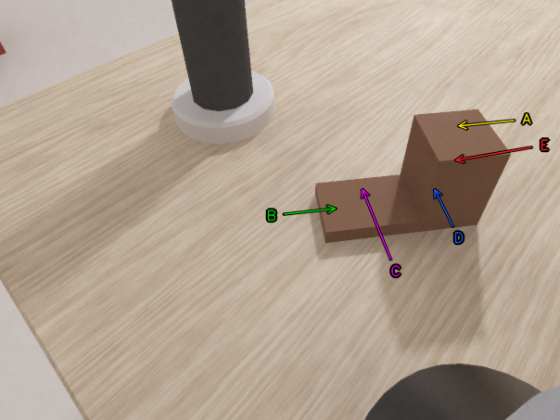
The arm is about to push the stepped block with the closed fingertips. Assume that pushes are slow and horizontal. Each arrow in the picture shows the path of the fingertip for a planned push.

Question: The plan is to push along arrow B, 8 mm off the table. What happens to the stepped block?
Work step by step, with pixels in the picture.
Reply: The push goes from (283, 214) to (335, 208).
In the picture, it goes mostly right.
The center of mass is at (429, 179). Projected to the push's height, it's at (423, 198).
The push's line passes through the center of mass.
Pushing right, through the center of mass, slides it with almost no turn.
Answer: It slides along with almost no turn.
